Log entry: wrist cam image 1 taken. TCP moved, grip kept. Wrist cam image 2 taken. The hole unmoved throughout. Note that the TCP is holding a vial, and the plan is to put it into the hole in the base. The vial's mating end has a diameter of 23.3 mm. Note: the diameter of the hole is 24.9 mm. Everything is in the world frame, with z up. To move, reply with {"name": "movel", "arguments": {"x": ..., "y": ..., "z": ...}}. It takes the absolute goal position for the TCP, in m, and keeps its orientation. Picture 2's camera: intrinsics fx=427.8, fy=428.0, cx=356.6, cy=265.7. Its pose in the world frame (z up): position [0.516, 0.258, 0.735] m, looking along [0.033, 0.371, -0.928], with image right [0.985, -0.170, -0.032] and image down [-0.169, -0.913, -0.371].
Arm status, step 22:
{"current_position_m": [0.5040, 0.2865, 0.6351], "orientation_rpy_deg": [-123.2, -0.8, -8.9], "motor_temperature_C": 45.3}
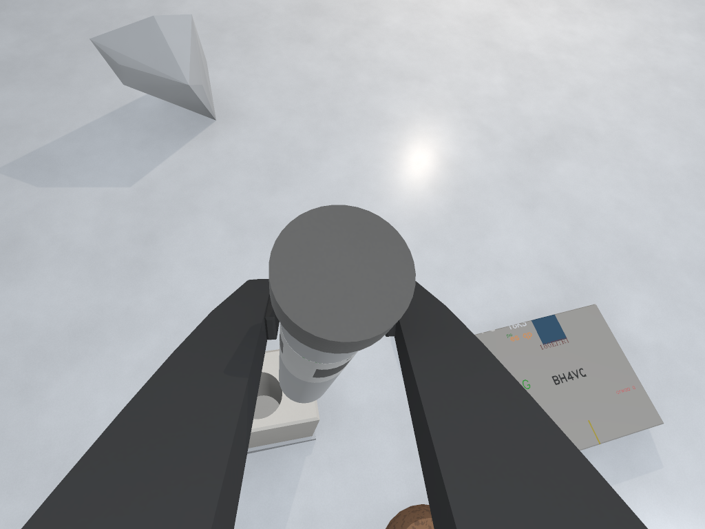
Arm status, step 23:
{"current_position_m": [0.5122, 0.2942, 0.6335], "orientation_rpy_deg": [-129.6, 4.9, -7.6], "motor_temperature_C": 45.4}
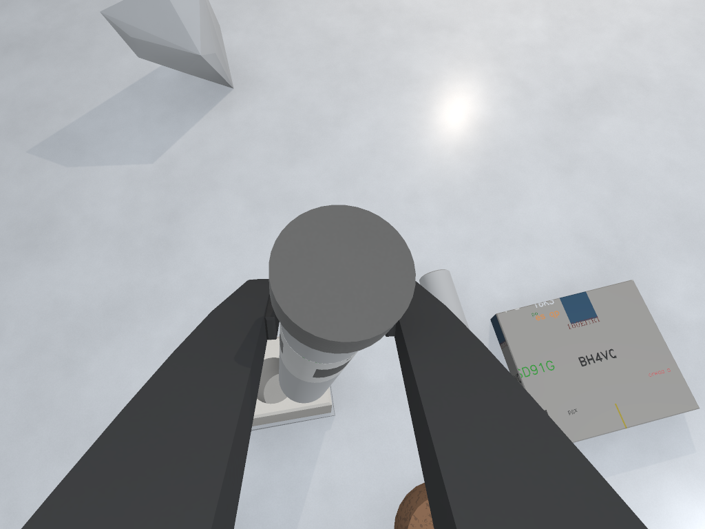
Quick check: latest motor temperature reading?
45.4 C
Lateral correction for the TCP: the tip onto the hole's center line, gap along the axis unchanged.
{"name": "movel", "arguments": {"x": 0.4936, "y": 0.3017, "z": 0.6354}}
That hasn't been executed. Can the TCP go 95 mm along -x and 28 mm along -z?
{"name": "movel", "arguments": {"x": 0.4172, "y": 0.2942, "z": 0.6055}}
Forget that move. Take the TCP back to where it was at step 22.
{"name": "movel", "arguments": {"x": 0.5040, "y": 0.2865, "z": 0.6351}}
